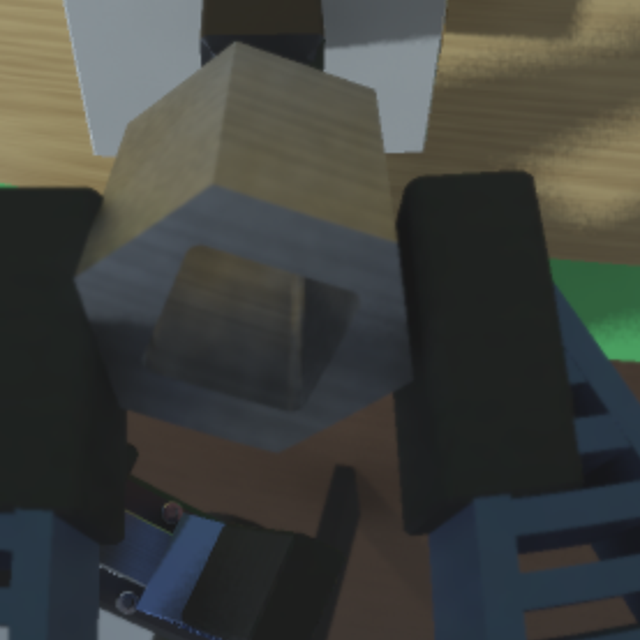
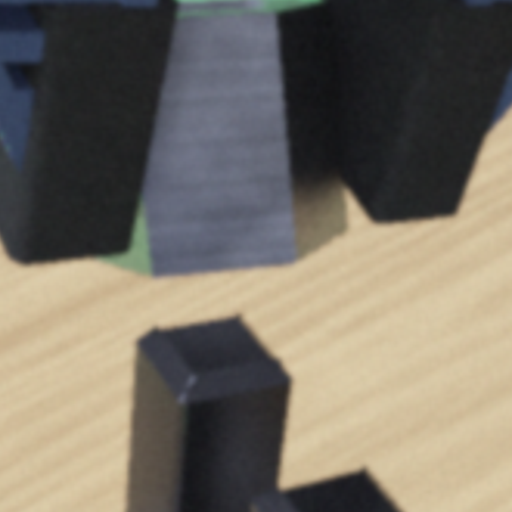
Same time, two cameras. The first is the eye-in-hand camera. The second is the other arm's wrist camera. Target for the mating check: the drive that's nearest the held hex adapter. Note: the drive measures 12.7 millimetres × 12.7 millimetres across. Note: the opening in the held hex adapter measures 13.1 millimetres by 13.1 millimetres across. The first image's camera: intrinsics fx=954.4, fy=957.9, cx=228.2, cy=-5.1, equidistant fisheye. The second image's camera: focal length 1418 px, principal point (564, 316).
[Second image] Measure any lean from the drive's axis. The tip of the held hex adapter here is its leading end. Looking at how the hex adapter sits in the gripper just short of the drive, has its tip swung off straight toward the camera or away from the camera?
Its tip has swung 16.1° toward the camera.

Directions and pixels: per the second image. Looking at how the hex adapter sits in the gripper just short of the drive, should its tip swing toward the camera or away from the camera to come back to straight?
Its tip should swing 16.1° away from the camera.

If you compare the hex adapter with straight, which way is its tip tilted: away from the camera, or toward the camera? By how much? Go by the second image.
Toward the camera, 16.1 degrees

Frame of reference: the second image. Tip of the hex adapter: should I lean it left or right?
Left.

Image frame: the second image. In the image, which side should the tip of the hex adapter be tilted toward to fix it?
Left

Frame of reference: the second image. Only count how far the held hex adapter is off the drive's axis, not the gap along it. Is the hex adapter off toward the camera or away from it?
away

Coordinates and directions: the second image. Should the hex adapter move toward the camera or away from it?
toward

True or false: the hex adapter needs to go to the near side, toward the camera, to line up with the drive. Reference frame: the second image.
True

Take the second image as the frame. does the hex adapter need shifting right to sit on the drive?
yes

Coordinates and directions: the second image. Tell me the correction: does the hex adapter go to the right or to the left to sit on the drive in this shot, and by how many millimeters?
To the right, 0.7 millimeters
